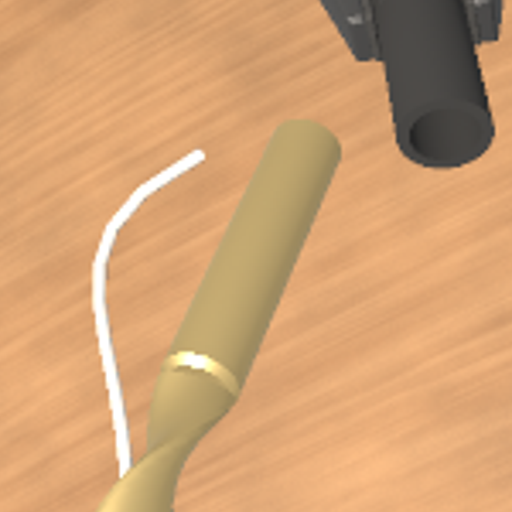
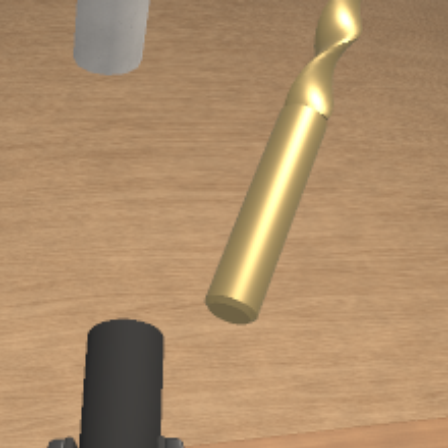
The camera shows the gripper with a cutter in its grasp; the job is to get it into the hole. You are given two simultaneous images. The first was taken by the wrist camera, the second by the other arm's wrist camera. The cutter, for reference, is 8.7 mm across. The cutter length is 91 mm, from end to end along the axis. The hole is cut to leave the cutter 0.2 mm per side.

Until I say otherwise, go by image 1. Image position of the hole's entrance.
(445, 134)
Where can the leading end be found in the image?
(309, 142)
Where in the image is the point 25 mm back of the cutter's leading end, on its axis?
(244, 281)
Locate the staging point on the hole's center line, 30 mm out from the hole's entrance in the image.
(480, 322)
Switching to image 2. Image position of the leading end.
(229, 313)
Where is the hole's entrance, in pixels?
(125, 338)
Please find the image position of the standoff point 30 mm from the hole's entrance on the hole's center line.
(135, 193)
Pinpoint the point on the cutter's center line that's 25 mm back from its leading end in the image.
(277, 185)
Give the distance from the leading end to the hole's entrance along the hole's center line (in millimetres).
1.8
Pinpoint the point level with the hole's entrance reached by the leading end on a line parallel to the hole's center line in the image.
(229, 323)
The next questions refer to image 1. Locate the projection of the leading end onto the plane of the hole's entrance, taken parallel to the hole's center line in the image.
(307, 132)
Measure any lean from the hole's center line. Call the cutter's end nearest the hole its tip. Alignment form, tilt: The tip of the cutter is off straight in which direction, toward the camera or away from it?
The tip is off straight by 6.6° away from the camera.
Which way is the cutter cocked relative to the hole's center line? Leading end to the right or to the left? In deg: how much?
19.4 deg right
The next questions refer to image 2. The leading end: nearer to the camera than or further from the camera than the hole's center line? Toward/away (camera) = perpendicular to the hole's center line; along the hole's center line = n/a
Nearer
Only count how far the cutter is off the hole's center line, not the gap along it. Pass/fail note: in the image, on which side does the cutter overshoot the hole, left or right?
Right
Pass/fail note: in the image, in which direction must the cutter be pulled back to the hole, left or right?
Left
